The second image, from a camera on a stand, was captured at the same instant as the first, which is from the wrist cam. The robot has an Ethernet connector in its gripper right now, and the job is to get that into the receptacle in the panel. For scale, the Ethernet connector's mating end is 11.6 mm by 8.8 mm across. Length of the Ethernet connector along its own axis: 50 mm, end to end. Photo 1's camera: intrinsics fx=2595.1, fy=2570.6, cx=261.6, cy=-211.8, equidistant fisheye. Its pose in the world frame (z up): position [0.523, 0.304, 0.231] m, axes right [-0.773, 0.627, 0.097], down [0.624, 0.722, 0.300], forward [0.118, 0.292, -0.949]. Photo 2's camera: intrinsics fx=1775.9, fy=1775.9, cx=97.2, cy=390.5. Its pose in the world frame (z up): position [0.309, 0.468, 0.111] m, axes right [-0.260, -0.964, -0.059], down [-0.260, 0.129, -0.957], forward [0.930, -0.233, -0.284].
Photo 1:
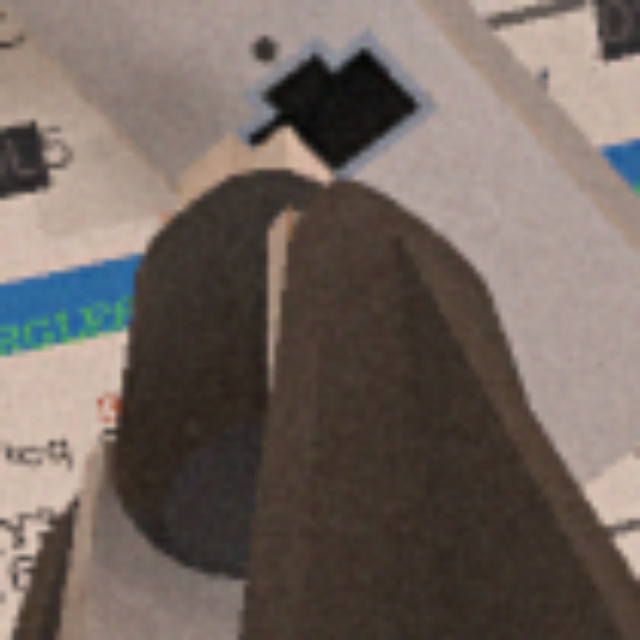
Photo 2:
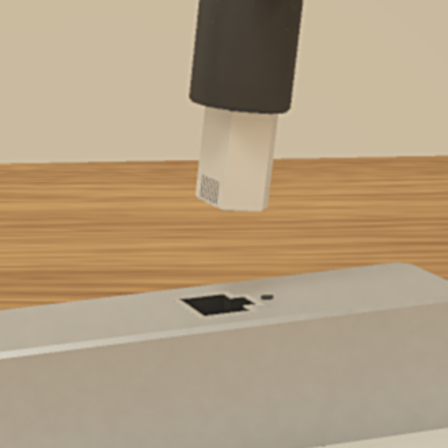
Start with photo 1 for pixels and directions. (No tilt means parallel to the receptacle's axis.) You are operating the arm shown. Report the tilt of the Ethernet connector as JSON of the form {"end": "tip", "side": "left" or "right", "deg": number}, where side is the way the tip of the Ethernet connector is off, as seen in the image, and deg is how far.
{"end": "tip", "side": "right", "deg": 4}
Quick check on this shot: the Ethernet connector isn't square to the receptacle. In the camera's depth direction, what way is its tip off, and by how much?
Away from the camera, 8°
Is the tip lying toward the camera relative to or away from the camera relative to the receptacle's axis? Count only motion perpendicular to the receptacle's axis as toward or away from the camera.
Toward
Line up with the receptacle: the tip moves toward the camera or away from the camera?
Away
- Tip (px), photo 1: [255, 204]
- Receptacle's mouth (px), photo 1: [333, 123]
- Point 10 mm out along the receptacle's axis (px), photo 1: [349, 177]
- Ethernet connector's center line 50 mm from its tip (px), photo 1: [254, 500]
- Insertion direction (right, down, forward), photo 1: [-0.10, -0.30, 0.95]
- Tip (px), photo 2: [228, 205]
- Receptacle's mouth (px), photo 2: [214, 305]
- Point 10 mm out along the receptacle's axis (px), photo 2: [211, 240]
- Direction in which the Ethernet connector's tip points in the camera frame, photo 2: [-0.09, 0.96, 0.25]
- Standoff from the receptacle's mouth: 14.0 mm
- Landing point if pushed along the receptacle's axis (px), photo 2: [231, 293]
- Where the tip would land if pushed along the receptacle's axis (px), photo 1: [239, 125]
